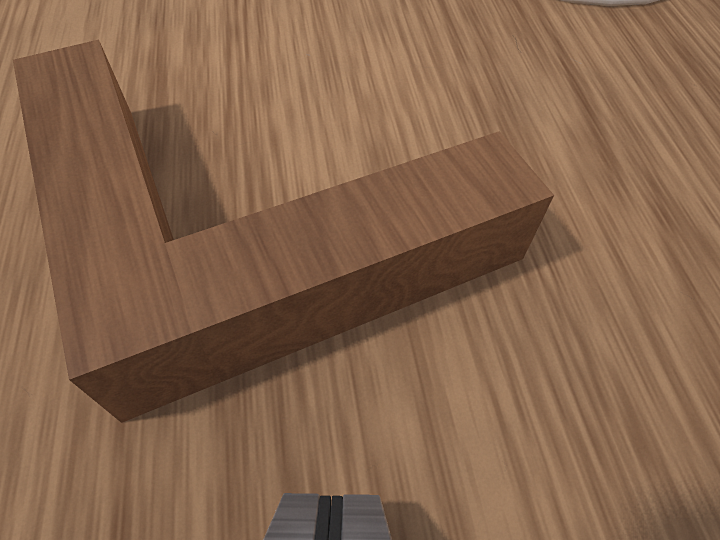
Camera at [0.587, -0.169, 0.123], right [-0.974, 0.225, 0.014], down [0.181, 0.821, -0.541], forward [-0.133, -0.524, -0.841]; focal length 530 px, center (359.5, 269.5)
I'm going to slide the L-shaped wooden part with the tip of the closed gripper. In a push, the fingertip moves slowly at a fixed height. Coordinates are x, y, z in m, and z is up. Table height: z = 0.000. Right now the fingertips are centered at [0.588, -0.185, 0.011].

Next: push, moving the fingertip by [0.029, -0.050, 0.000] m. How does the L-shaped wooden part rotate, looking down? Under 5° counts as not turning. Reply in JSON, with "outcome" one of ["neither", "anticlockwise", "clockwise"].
{"outcome": "clockwise"}

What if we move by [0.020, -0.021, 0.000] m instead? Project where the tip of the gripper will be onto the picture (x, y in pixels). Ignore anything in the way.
[219, 432]
